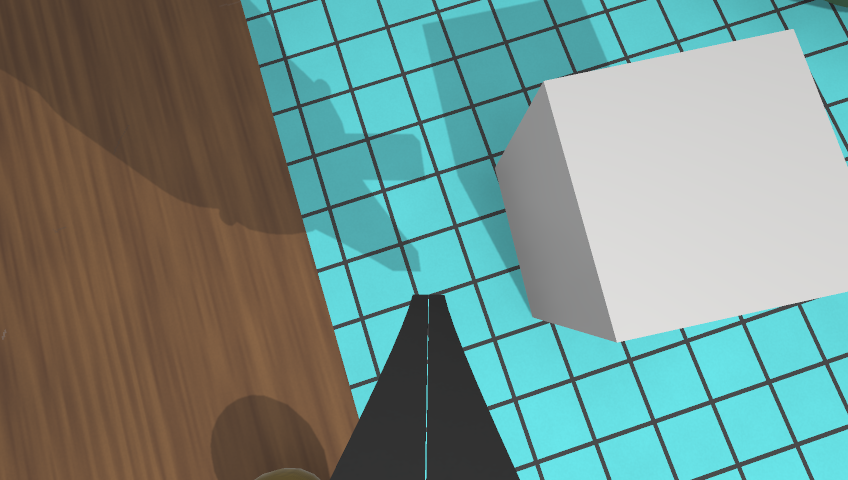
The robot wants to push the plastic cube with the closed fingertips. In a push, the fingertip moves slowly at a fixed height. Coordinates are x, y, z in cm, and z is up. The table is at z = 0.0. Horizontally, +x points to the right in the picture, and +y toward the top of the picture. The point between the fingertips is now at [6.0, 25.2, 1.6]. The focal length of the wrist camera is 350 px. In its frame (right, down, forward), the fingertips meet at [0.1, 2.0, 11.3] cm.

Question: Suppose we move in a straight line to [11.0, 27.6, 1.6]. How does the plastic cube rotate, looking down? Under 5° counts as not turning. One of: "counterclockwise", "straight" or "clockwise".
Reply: straight
